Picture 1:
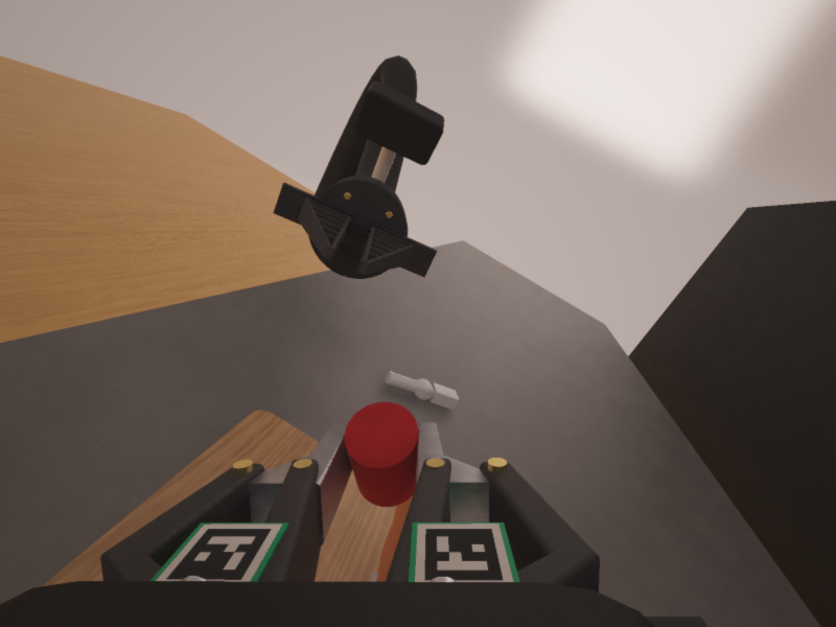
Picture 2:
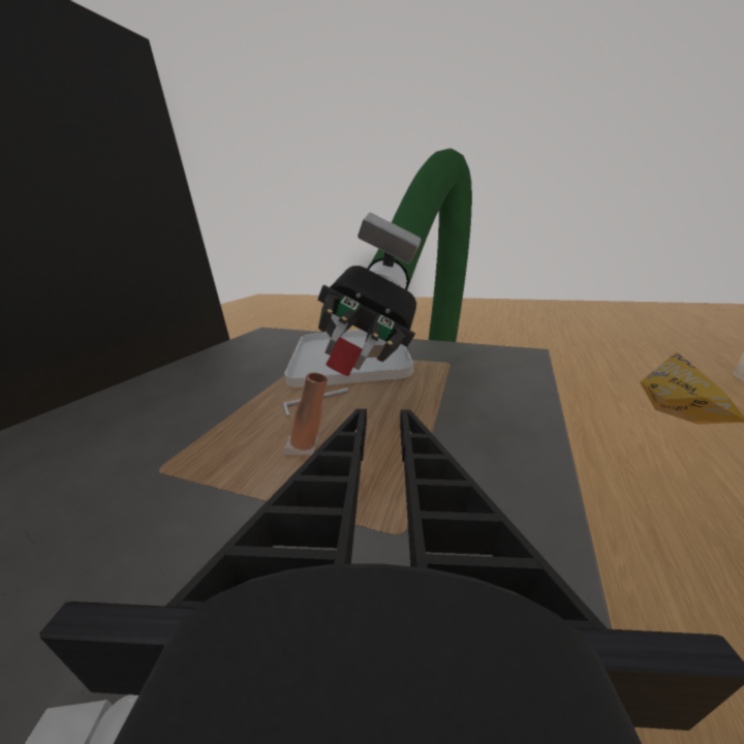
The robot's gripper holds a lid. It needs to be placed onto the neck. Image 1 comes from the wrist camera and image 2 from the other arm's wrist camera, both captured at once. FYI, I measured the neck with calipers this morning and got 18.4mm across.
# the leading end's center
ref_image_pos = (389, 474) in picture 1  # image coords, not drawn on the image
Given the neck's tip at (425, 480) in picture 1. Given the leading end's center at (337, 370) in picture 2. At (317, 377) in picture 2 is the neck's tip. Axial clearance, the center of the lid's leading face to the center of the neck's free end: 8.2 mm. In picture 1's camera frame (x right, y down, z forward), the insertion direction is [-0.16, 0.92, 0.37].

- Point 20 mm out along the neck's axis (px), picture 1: (434, 437)
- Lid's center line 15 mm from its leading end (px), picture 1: (385, 452)
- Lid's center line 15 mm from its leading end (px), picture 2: (345, 355)
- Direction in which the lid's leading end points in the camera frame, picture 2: [-0.46, 0.89, 0.06]
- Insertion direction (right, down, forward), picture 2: [-0.27, 0.87, 0.42]
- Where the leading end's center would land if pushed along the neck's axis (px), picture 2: (335, 378)
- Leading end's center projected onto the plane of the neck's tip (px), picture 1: (386, 492)
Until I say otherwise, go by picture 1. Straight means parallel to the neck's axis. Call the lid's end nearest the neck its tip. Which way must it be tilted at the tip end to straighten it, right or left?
left
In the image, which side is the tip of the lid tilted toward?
Right
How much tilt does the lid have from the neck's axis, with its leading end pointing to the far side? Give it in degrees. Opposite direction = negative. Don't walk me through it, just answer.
22
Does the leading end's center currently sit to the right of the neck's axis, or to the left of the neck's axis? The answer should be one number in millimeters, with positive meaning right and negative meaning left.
-13.4
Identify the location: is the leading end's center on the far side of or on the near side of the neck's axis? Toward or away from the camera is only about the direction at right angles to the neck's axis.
Near side
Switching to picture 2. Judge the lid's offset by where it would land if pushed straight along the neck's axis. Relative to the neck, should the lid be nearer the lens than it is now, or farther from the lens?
Nearer
